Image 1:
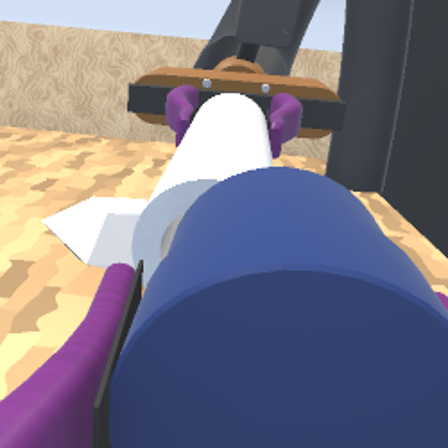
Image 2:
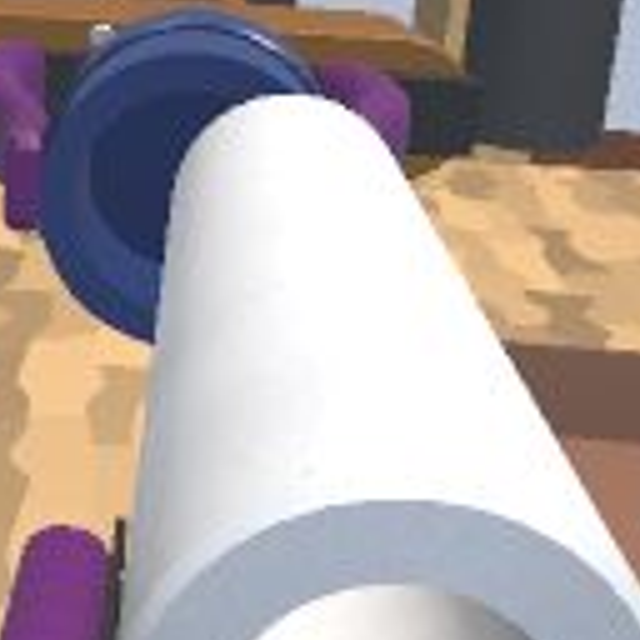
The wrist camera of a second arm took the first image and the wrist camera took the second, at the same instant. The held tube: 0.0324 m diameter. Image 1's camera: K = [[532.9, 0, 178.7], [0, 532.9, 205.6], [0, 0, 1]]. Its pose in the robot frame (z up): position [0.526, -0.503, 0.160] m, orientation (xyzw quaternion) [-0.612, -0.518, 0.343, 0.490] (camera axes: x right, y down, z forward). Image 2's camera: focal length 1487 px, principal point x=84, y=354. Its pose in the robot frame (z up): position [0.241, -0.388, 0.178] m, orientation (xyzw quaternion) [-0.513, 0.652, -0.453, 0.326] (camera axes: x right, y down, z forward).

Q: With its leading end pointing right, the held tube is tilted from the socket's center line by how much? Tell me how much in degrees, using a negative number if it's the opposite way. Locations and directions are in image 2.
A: 0.0

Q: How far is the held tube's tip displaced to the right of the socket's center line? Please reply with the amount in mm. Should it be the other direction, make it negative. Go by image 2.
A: 14

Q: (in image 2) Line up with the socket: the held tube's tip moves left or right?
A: Left

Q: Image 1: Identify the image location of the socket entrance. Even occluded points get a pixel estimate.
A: x=274, y=270

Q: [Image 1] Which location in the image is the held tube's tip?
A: x=208, y=253

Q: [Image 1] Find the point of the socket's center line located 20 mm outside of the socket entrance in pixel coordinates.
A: x=271, y=233

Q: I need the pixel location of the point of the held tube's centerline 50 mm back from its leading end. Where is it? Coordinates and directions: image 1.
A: x=220, y=184

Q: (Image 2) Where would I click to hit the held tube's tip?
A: x=286, y=209

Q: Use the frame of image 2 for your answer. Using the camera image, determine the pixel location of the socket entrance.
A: x=188, y=205

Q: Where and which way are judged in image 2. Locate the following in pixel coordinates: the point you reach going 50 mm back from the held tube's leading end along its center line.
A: x=307, y=313

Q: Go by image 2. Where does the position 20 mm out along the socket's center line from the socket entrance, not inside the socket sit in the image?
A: x=185, y=240

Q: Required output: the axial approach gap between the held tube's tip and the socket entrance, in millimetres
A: 2 mm

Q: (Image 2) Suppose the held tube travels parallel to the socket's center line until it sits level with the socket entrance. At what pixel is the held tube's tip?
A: x=286, y=206

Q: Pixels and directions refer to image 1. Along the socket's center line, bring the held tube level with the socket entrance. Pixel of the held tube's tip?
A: x=207, y=258
